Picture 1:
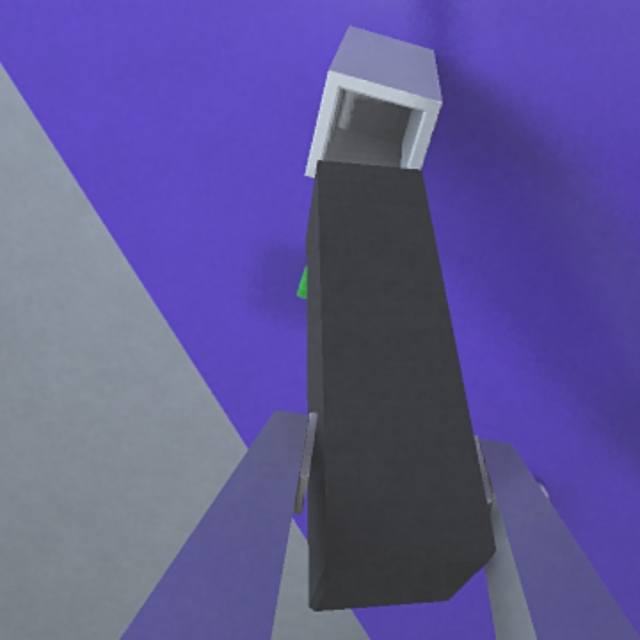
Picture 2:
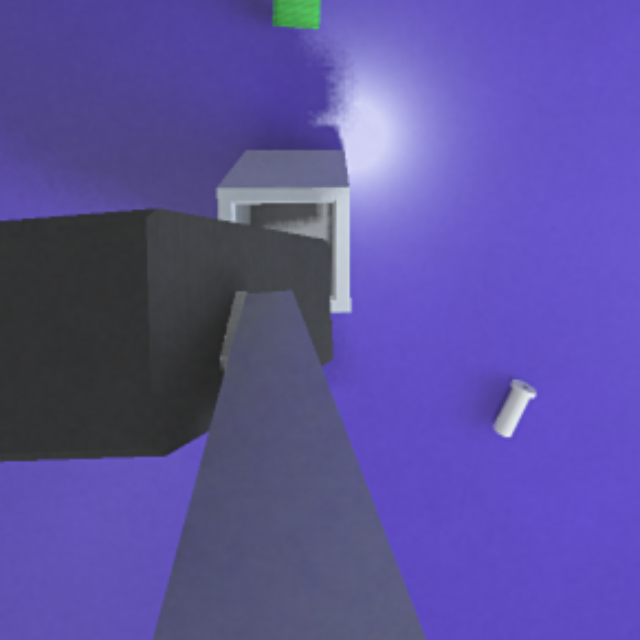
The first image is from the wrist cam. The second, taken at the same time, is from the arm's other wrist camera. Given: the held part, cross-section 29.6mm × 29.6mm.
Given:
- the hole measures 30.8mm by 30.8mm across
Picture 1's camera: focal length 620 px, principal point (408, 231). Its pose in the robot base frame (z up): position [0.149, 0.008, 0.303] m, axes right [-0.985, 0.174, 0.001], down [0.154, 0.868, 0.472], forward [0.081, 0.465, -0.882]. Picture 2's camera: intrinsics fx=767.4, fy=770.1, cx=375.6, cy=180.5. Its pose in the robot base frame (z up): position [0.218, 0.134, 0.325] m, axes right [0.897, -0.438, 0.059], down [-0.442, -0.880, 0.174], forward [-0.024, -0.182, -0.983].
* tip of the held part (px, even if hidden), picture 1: (361, 200)
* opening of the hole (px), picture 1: (371, 140)
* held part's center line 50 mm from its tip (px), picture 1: (375, 344)
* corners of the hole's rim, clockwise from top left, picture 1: (340, 89), (423, 112), (400, 187), (321, 167)
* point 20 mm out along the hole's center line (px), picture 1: (368, 160)
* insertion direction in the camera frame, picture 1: [0.00, -0.47, 0.88]
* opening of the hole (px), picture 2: (284, 251)
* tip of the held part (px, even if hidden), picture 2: (274, 302)
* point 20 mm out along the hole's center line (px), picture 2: (280, 269)
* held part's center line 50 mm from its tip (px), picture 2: (201, 313)
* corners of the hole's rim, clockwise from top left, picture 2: (234, 204), (332, 203), (333, 297), (237, 298)
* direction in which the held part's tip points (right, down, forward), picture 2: [0.14, 0.11, 0.98]
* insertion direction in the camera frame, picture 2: [-0.06, -0.17, 0.98]
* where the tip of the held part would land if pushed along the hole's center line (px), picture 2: (285, 250)
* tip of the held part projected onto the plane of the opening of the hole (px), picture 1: (370, 141)

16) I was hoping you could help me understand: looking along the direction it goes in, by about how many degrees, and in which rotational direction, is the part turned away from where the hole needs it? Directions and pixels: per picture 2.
4° counterclockwise

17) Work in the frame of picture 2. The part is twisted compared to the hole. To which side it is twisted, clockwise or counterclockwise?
Counterclockwise

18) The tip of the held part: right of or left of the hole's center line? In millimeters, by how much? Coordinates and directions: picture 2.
right, 0.1 mm

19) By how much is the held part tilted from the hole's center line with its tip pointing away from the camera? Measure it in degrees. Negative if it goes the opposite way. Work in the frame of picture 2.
+14

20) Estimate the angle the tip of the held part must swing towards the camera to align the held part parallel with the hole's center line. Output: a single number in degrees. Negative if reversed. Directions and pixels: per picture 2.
+14

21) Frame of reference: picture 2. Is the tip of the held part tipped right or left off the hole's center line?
right

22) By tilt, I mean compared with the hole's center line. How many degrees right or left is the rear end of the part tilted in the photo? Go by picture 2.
15° left.

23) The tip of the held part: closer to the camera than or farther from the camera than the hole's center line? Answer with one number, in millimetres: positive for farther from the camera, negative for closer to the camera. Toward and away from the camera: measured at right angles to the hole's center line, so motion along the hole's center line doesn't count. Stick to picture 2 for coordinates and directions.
-0.5

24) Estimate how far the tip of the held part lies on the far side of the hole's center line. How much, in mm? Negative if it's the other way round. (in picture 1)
+0.4
